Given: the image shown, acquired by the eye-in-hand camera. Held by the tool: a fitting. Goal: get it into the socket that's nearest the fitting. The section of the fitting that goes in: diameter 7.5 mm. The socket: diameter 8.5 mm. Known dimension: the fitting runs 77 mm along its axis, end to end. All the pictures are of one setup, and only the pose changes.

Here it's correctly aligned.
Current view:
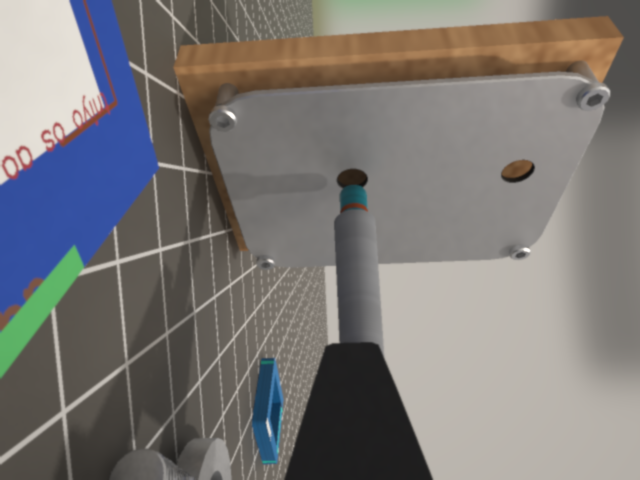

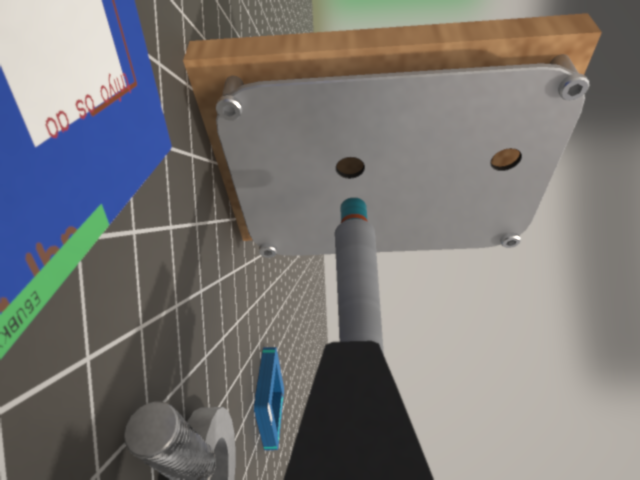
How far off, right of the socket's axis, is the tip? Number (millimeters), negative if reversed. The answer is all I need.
+0.3
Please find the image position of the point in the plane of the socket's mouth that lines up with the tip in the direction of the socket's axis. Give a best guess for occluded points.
[351, 172]

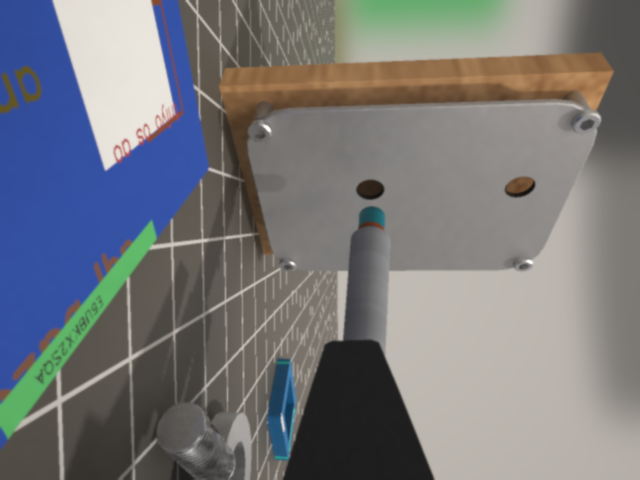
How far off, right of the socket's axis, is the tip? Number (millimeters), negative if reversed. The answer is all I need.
+0.3
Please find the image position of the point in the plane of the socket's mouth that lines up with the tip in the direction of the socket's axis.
[370, 180]

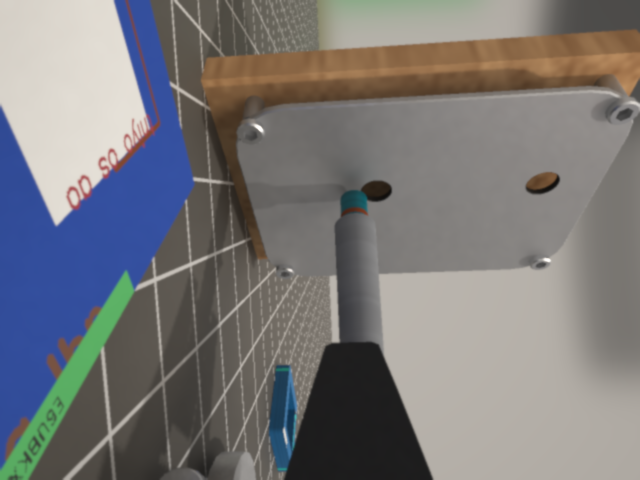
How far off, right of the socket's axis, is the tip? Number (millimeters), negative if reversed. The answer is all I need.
-6.5
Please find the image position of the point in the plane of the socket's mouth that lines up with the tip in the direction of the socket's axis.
[353, 191]
